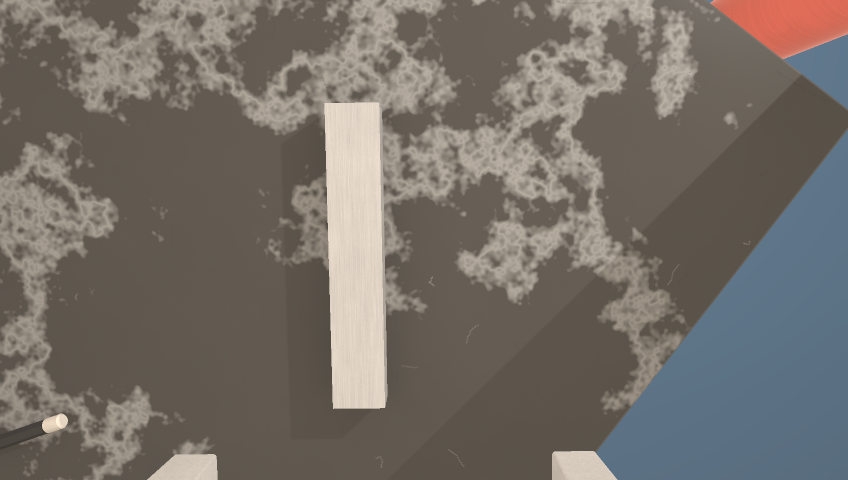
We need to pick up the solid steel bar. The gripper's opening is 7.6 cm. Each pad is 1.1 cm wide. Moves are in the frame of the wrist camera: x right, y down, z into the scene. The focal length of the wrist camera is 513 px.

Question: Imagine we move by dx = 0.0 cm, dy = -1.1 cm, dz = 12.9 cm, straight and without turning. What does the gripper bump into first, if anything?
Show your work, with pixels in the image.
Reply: Path of the gripper's tip: (384, 475) to (406, 330)
Height above the table: 15.9 cm to 2.9 cm
Nothing is in the way.
Answer: Nothing
